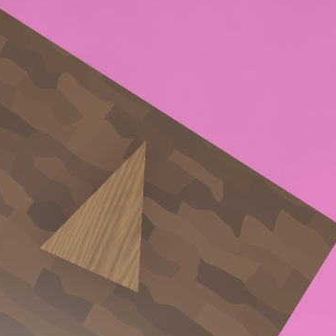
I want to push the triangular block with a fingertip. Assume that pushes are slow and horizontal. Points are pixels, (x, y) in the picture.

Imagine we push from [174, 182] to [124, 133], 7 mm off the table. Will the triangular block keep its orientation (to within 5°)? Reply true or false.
false
